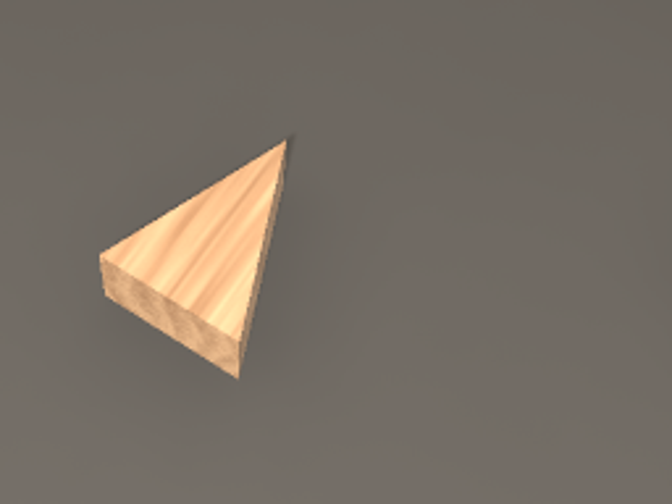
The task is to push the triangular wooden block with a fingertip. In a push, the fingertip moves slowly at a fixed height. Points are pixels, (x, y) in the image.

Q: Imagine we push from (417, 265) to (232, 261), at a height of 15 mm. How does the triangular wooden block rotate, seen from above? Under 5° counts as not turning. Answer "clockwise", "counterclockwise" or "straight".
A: straight
